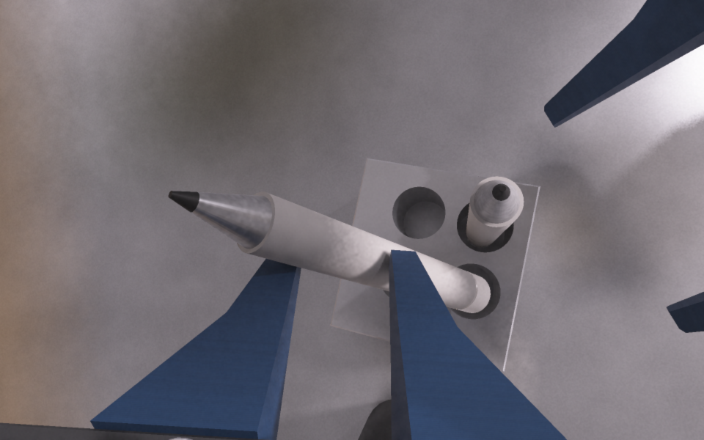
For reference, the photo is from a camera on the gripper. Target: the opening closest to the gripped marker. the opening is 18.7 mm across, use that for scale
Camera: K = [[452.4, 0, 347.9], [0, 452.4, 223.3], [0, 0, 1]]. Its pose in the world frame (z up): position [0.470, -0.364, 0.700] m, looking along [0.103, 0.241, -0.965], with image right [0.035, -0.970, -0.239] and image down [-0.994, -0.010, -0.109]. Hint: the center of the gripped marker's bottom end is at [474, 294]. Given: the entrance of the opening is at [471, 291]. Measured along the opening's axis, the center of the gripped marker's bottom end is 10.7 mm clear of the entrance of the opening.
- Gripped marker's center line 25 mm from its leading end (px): [430, 280]
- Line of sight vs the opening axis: 2°
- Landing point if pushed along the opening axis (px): [473, 293]
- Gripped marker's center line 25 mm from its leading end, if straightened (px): [476, 298]
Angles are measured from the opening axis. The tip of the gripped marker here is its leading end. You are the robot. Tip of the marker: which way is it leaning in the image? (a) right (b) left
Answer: a
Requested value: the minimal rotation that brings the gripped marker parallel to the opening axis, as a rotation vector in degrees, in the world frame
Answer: [29, -10, 0]
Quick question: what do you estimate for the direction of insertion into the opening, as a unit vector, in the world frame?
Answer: [0.00, 0.00, -1.00]
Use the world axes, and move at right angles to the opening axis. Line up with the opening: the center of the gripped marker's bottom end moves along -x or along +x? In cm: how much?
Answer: 0.06 cm +x
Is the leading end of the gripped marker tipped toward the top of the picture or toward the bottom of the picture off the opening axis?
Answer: Down
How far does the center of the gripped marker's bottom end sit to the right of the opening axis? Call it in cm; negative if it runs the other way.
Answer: +0.05
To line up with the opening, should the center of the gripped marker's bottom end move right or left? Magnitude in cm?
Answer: 0.05 cm left
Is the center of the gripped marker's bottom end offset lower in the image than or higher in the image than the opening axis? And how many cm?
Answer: 0.06 cm lower
